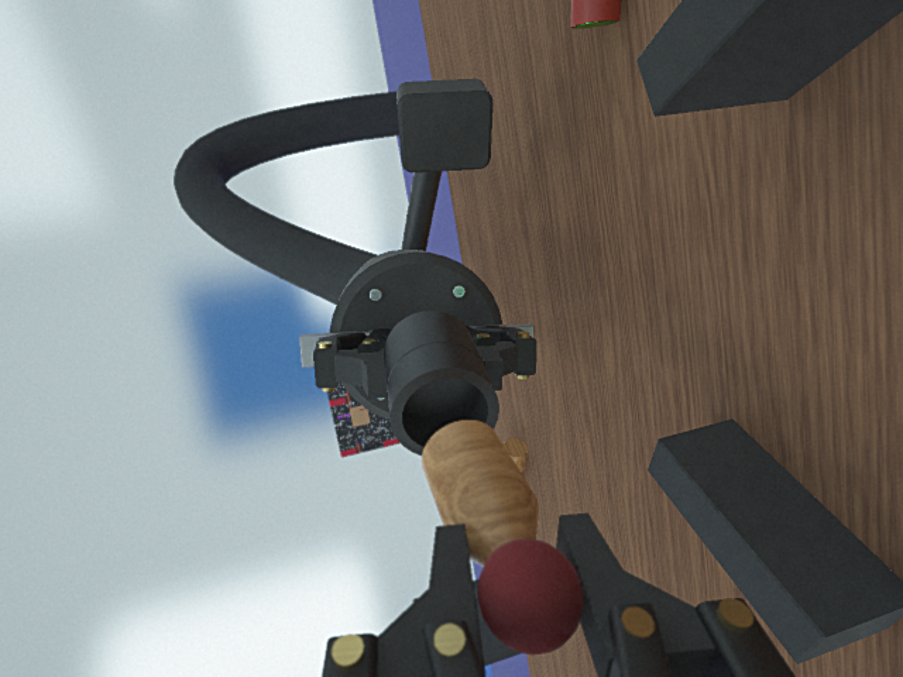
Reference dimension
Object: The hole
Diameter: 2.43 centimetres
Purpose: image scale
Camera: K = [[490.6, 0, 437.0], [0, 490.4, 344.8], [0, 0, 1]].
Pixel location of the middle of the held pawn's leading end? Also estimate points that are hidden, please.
x=460, y=453

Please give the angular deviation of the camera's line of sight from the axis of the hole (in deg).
37

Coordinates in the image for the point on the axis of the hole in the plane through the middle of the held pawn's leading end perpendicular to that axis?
x=455, y=454

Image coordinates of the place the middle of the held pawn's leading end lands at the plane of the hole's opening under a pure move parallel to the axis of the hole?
x=450, y=414

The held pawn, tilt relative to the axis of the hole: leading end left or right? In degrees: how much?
7° left

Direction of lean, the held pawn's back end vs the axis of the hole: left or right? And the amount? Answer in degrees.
7° right

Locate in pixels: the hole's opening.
x=445, y=415

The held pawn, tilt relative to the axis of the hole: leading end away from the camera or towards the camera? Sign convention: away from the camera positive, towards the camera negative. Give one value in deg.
1

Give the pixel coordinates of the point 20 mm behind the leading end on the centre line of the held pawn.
x=488, y=510

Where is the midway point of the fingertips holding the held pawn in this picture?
x=511, y=536

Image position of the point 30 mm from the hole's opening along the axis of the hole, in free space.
x=465, y=495

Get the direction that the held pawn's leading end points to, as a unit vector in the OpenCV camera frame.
[-0.25, -0.41, 0.88]
